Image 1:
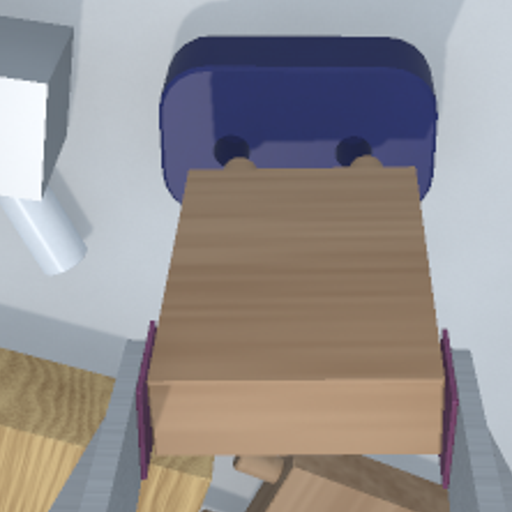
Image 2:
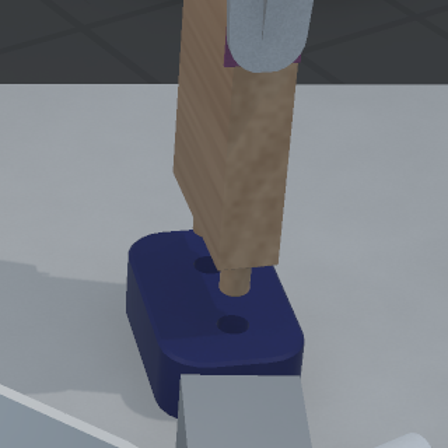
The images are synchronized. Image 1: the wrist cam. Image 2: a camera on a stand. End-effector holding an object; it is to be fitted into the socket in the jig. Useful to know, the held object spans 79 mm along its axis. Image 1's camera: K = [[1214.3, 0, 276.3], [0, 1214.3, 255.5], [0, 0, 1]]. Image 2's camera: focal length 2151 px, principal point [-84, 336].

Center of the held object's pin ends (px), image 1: [303, 170]
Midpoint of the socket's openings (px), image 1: [292, 152]
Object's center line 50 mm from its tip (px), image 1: [299, 309]
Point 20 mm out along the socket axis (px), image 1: [290, 198]
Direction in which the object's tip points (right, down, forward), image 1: [0.03, -0.53, 0.85]
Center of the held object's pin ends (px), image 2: [220, 259]
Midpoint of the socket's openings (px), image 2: [220, 294]
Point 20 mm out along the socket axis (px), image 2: [226, 225]
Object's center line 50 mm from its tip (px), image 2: [234, 79]
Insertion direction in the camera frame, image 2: [0.02, 0.81, 0.59]
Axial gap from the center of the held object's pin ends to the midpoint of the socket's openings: 8.5 mm
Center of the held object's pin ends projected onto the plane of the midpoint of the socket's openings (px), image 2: [218, 288]
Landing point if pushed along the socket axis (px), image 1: [303, 151]
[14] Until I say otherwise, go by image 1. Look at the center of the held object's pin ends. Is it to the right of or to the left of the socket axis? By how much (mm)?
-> Right, 2.4 mm
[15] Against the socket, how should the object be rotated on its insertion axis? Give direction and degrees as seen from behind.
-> Clockwise 1.7°
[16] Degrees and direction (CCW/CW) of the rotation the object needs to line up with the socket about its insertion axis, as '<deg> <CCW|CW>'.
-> 1.7 CW
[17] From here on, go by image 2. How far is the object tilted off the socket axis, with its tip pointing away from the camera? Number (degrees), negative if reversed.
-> 0.1
